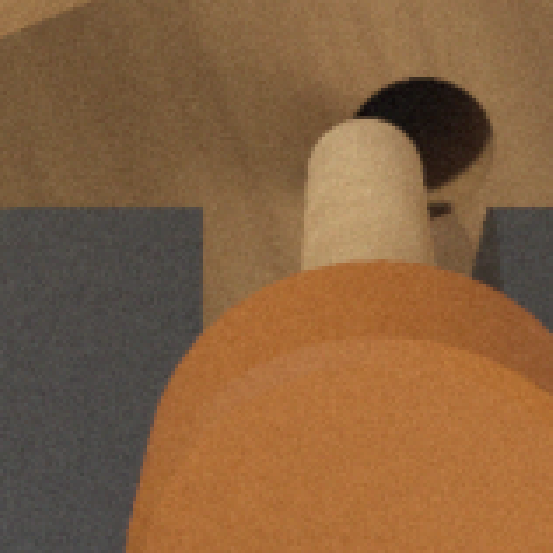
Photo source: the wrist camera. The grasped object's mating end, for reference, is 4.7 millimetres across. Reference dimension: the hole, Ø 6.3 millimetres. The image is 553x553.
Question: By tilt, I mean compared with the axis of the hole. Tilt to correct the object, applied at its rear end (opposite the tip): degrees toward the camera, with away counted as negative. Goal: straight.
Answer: -6°
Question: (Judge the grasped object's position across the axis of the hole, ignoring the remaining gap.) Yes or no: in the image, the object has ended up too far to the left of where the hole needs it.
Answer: Yes
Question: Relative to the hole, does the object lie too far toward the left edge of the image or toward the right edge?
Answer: It lies too far toward the left edge.
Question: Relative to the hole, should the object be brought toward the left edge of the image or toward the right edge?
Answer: It should be brought toward the right edge.
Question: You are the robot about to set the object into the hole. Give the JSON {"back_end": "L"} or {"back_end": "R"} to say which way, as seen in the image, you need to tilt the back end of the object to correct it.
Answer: {"back_end": "R"}
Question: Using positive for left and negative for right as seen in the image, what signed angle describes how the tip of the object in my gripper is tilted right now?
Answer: -2°
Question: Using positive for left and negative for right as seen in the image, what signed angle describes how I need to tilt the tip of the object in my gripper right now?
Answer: 2°
